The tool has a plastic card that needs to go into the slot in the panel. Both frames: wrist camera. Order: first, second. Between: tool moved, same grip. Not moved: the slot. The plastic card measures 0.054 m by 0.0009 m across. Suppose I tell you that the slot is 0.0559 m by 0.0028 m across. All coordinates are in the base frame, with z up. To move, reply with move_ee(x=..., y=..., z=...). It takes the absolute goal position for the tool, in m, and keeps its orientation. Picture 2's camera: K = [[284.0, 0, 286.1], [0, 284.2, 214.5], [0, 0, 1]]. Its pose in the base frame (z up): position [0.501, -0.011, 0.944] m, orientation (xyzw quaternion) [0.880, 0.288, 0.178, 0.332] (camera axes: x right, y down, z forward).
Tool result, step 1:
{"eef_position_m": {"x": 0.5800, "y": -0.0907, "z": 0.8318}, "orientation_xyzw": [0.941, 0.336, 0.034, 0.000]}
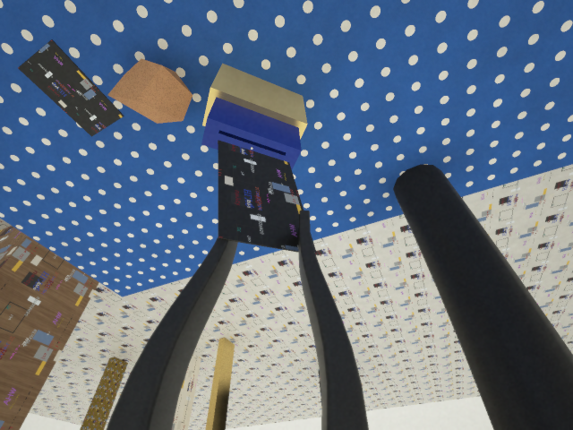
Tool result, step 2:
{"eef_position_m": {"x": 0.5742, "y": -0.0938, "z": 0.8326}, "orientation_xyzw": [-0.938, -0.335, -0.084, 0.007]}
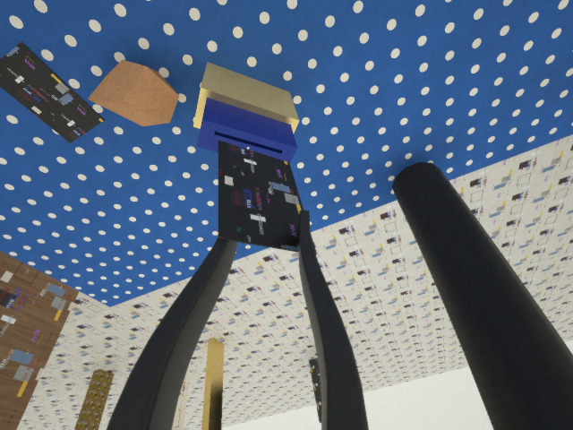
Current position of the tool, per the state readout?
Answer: {"x": 0.5742, "y": -0.0938, "z": 0.8326}
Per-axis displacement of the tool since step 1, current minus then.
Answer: {"x": -0.0058, "y": -0.0031, "z": 0.0008}
